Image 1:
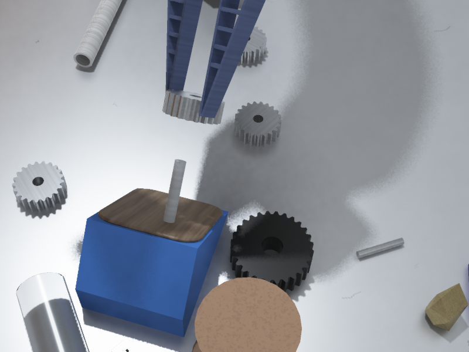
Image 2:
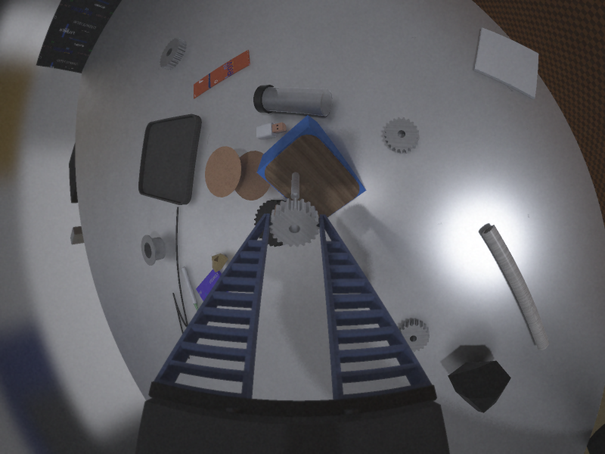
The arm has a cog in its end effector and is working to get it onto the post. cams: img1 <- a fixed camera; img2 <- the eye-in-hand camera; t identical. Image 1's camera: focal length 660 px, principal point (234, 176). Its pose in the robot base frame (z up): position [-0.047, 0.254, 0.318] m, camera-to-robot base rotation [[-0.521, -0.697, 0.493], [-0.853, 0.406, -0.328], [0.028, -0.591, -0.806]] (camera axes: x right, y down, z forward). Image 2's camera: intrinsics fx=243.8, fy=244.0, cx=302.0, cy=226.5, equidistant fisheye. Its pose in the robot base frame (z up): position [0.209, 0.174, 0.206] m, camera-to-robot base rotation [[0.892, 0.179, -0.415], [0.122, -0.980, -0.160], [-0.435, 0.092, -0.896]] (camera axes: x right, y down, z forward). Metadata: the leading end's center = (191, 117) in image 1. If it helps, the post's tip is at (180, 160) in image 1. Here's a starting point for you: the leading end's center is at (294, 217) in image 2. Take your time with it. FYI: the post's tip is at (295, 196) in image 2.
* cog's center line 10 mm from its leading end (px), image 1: (195, 96)
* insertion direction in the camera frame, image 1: [-0.21, 0.95, 0.22]
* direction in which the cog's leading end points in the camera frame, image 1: [-0.21, 0.95, 0.22]
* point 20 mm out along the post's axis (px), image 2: (294, 213)
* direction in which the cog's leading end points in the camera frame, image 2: [-0.01, -0.63, 0.77]
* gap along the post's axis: 22.4 mm
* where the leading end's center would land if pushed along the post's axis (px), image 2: (295, 198)
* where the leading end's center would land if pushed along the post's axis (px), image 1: (182, 161)
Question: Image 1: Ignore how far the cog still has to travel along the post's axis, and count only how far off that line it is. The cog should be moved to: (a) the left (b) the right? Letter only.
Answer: a
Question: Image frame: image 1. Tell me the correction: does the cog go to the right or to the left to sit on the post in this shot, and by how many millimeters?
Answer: To the left, 1.1 millimeters
